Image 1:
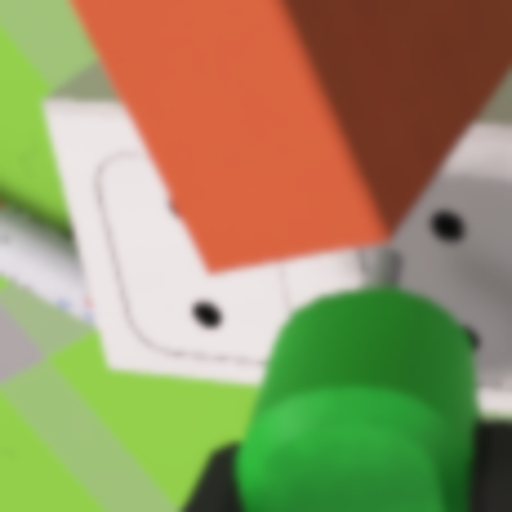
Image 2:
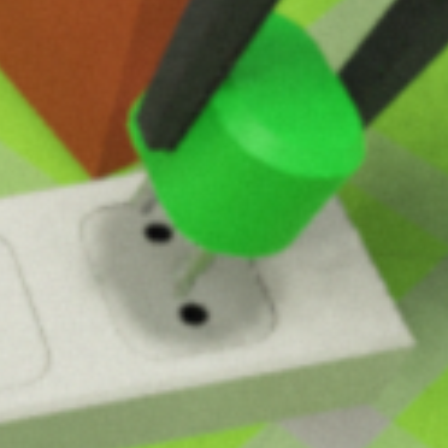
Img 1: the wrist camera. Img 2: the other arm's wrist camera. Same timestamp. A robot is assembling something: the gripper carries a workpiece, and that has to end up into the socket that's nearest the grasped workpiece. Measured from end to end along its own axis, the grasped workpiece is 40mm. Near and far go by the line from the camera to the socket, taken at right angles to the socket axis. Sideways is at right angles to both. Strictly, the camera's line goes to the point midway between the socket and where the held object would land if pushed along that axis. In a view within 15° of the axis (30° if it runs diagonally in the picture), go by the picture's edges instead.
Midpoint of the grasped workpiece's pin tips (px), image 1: (395, 317)
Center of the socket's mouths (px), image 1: (455, 284)
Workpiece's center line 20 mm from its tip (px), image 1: (379, 414)
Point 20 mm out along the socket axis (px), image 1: (401, 373)
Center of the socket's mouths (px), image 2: (175, 273)
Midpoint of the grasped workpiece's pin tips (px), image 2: (156, 248)
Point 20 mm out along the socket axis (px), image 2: (201, 200)
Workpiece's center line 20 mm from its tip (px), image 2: (214, 169)
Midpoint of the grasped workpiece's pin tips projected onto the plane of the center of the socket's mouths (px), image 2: (146, 278)
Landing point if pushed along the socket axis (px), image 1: (419, 280)
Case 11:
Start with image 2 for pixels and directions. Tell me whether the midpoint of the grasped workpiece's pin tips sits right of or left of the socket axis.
Left
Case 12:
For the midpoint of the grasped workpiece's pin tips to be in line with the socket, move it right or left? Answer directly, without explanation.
Right
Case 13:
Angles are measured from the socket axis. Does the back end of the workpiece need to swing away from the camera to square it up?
No
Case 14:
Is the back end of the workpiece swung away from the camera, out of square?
Yes
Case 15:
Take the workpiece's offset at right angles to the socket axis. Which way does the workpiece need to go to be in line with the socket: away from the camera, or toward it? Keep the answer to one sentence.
It needs to go away from the camera.
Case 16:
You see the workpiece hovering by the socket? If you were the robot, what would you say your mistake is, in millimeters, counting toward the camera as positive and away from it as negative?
+3.0 mm
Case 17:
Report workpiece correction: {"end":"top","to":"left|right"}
{"end":"top","to":"left"}
